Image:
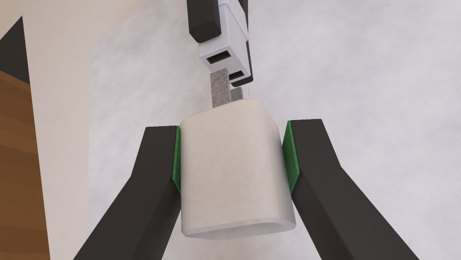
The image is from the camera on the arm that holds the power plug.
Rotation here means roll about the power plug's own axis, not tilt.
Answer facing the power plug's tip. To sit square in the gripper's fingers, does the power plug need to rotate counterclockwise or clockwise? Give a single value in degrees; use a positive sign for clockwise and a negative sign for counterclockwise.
-23

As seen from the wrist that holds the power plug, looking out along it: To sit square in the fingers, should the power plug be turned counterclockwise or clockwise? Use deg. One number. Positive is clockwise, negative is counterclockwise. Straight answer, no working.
23

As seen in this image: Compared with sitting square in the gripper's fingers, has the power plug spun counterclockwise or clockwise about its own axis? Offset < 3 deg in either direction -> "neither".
counterclockwise
